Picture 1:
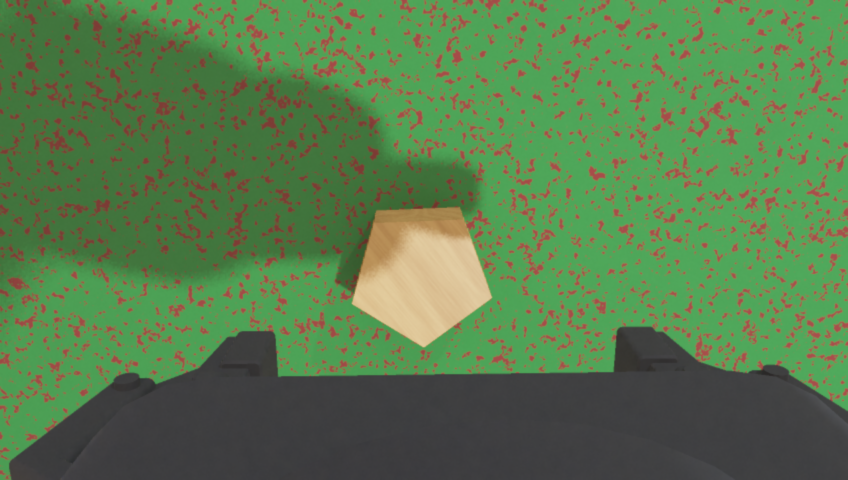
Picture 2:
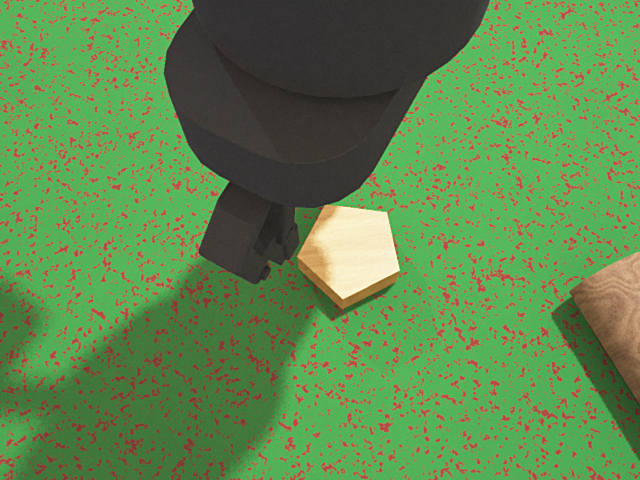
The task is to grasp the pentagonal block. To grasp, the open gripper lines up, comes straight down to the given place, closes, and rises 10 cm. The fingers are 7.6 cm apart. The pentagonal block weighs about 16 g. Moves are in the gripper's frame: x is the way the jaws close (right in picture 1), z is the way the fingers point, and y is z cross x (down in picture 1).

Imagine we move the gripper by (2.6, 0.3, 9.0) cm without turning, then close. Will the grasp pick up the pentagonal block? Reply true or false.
false

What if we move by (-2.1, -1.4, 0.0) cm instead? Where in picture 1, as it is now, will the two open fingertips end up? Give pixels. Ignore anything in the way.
(175, 295) and (523, 291)

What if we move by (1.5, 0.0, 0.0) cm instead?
(344, 354) and (680, 349)
